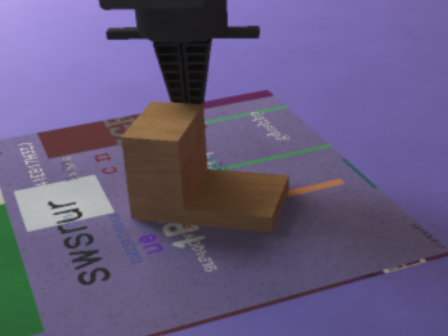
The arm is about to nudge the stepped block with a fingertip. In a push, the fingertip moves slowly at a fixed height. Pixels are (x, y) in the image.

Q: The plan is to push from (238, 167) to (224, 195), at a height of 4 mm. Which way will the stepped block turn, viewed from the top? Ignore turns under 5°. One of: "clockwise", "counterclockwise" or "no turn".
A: clockwise

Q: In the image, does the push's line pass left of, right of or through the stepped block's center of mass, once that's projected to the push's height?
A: Right of it

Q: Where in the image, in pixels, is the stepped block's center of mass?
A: (183, 169)

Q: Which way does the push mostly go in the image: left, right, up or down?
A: down
